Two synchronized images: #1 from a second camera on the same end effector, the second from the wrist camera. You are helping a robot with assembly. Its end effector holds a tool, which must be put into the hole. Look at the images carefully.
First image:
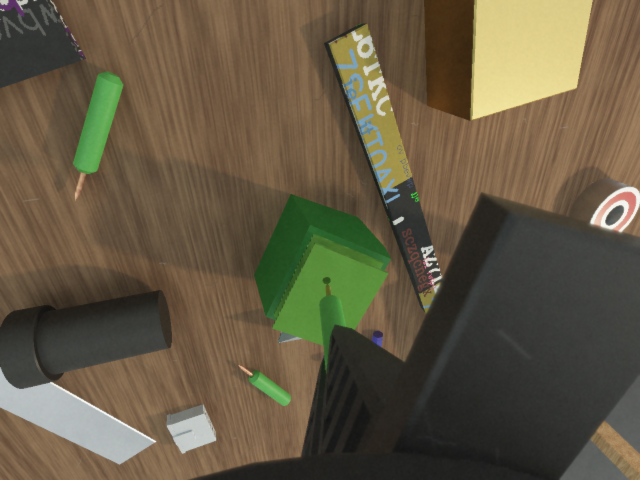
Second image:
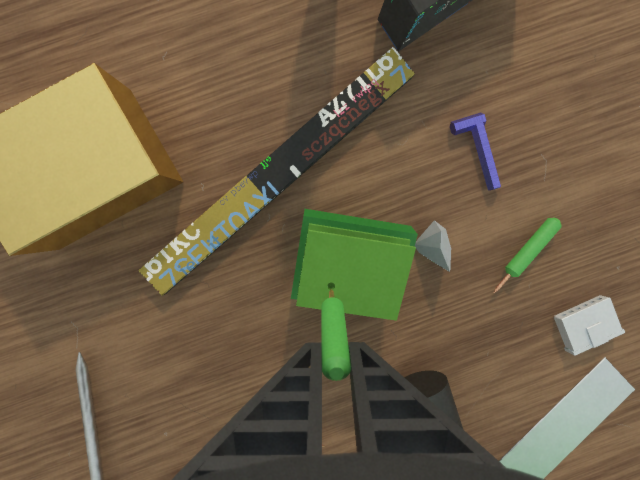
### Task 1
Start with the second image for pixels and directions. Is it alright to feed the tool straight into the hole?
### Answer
Yes. It's lined up and straight, so push it straight in.

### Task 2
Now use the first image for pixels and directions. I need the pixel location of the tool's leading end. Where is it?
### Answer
x=327, y=283

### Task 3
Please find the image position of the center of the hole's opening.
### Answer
x=326, y=280

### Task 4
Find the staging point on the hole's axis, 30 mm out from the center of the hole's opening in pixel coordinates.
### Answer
x=333, y=326

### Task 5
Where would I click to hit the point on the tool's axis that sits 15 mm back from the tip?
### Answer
x=330, y=305

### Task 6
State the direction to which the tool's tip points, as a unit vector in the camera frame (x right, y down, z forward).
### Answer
[-0.07, -0.40, 0.91]

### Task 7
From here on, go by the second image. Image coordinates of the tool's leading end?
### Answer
x=331, y=289

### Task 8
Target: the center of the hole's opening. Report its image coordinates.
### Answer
x=331, y=286

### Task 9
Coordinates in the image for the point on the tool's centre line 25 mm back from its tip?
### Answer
x=333, y=323

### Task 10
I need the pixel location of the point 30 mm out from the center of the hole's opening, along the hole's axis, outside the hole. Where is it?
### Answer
x=333, y=326

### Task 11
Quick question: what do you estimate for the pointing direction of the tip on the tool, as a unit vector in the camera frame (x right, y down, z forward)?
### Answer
[-0.01, -0.33, 0.94]

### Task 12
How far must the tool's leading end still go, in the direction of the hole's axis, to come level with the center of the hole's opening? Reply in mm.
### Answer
3 mm

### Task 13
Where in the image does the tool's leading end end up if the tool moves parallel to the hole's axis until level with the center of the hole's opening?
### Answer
x=331, y=286

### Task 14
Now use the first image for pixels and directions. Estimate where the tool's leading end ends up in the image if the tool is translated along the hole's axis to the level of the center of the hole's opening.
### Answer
x=326, y=280
